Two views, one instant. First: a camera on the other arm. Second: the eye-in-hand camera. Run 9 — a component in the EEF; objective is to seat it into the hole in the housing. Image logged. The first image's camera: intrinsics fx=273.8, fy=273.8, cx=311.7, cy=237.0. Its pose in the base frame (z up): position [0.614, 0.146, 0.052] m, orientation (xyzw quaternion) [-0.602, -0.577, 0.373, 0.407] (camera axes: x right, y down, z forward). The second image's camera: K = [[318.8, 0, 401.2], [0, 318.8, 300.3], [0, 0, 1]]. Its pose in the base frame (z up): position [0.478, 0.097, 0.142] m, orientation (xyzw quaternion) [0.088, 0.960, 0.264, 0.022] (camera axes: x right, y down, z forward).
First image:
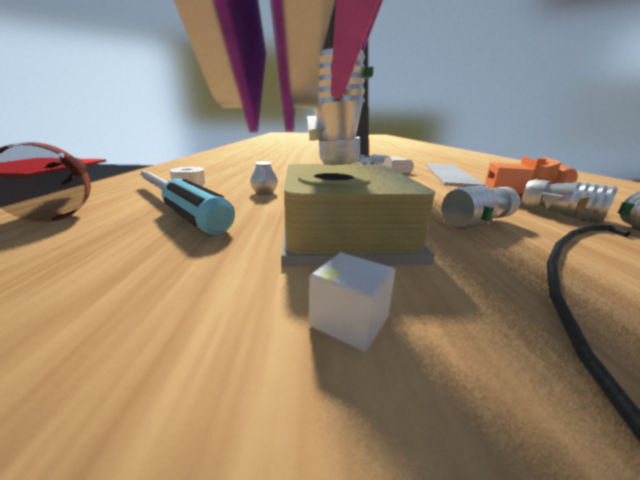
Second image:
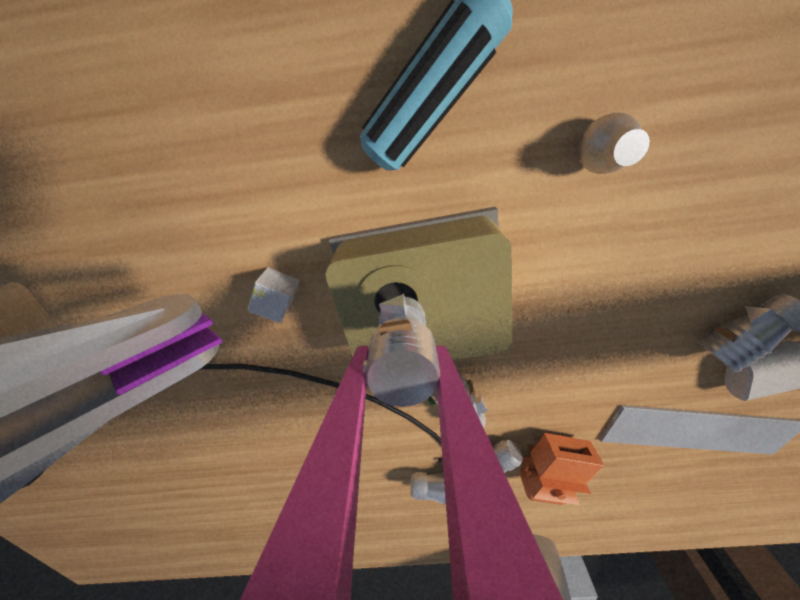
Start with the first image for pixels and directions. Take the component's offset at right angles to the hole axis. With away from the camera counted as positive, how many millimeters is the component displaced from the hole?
2.4 mm

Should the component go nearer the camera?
Yes

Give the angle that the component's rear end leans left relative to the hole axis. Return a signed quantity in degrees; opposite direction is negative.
5

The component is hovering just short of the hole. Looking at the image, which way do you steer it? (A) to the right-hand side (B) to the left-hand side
B

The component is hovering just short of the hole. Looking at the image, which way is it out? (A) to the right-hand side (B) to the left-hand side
A
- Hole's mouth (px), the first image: (333, 176)
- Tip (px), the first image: (339, 162)
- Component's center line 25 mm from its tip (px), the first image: (337, 99)
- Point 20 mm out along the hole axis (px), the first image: (336, 127)
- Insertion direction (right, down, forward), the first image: [-0.02, 0.92, 0.39]
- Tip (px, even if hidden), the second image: (402, 313)
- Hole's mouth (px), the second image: (396, 301)
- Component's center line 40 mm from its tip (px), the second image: (402, 378)
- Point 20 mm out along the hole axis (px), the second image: (395, 330)
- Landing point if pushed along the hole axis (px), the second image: (402, 306)
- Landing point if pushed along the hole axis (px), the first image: (338, 175)
